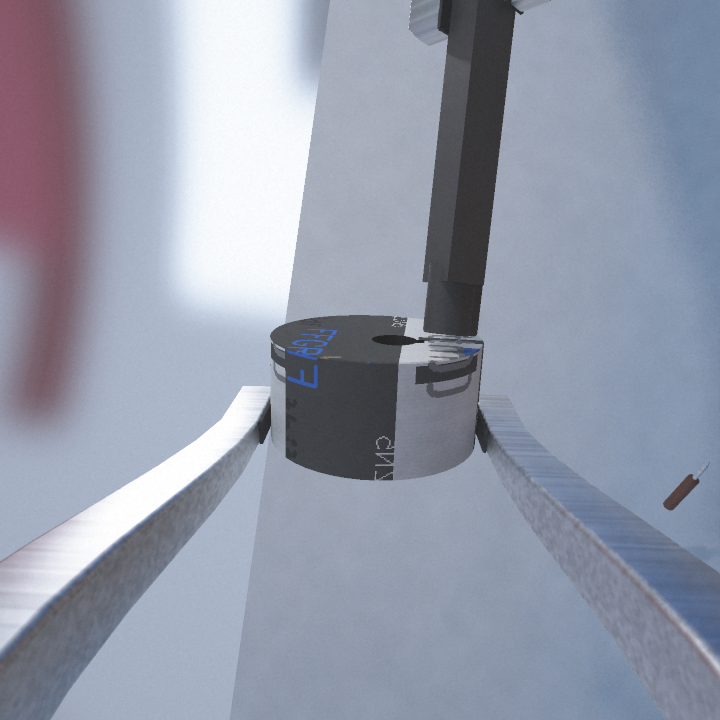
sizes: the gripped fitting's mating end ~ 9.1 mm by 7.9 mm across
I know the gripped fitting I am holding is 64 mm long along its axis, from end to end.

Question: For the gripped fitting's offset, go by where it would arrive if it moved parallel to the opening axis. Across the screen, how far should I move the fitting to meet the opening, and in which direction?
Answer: 8.8 mm to the left
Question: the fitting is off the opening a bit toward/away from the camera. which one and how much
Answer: toward, 4.2 mm
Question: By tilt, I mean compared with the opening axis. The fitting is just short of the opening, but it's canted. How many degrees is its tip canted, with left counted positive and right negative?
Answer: +3°
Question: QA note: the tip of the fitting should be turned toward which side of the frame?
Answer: Right
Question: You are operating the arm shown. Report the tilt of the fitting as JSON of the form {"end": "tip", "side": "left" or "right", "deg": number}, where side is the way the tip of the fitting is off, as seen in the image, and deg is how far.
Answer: {"end": "tip", "side": "left", "deg": 3}
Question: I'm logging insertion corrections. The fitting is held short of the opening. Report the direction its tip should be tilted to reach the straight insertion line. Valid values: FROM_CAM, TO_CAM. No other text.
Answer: FROM_CAM
